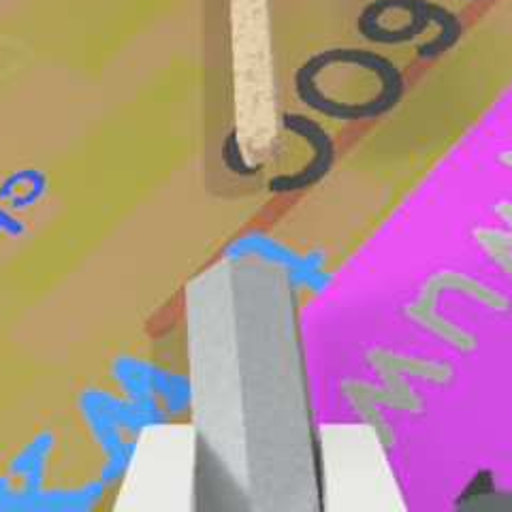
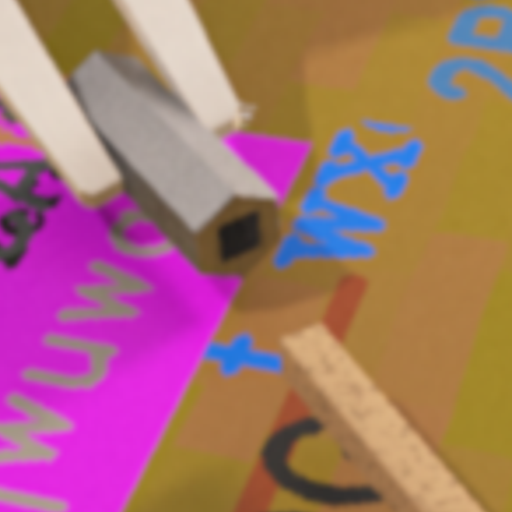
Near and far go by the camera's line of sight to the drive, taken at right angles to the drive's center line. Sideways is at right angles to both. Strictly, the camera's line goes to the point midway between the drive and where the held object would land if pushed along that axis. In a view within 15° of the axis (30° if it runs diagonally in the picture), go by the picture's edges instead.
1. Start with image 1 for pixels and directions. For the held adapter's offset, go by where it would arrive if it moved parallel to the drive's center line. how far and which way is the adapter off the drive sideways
3.9 mm left
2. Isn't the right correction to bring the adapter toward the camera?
Yes
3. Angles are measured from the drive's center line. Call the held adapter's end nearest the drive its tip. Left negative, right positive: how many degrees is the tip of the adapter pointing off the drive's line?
-3°
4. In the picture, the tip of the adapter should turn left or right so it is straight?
right
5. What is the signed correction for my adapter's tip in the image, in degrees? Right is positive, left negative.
3°
